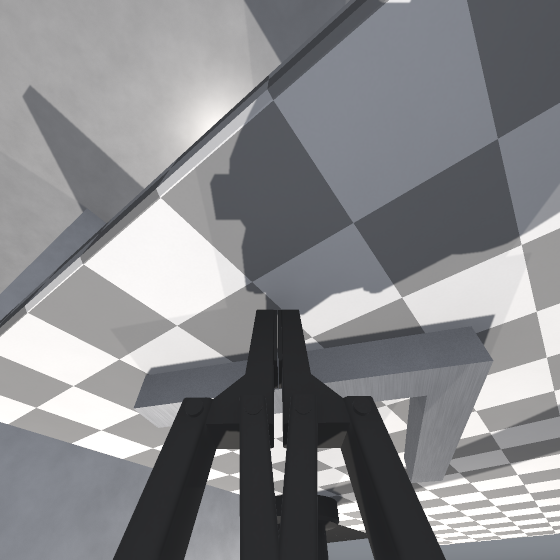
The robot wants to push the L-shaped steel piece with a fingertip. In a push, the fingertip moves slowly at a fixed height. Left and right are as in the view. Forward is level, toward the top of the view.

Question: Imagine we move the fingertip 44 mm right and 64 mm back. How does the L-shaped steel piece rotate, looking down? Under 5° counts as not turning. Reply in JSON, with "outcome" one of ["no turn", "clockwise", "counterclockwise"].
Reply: {"outcome": "no turn"}

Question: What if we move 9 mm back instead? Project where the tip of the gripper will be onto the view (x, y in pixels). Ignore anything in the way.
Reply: (277, 339)
